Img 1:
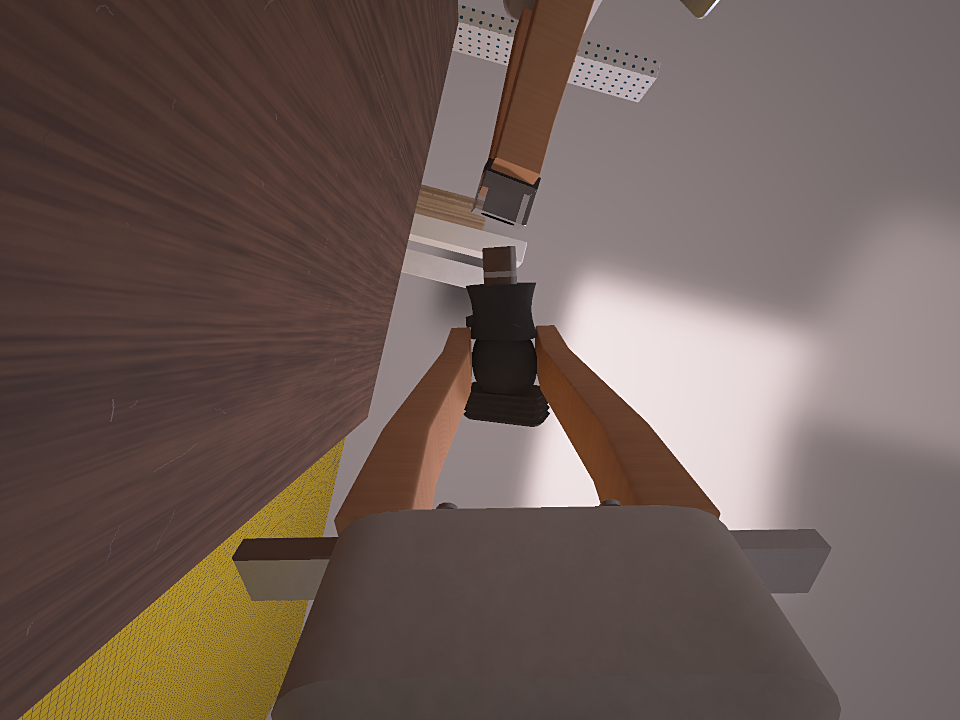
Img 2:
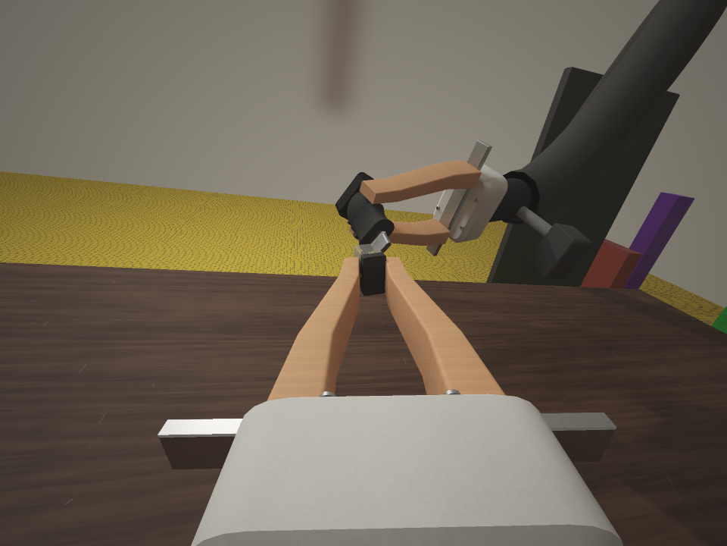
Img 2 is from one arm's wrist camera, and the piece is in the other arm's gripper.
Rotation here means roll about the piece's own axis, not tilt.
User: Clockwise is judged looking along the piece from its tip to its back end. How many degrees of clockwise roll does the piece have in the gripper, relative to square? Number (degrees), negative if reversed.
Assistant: 24

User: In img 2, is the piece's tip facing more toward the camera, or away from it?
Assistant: Toward

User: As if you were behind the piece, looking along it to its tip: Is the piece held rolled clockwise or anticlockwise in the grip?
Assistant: Anticlockwise

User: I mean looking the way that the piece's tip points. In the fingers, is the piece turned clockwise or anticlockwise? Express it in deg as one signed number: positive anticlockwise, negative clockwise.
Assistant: 24

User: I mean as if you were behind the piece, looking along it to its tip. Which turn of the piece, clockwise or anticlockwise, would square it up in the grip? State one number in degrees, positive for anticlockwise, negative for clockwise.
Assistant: -24
